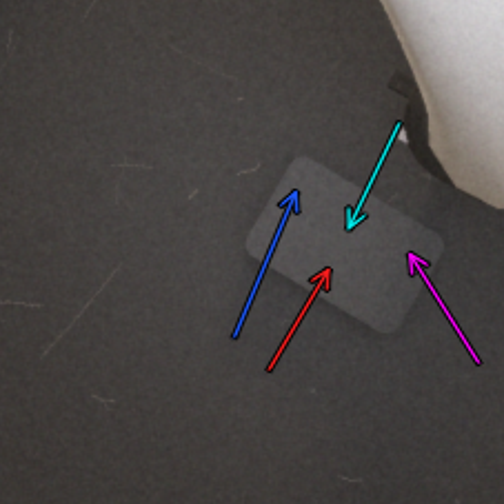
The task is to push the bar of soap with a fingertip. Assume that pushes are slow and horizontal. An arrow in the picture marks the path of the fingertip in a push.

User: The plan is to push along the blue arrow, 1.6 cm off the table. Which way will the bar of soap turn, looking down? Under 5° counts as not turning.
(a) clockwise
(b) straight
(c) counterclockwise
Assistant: a
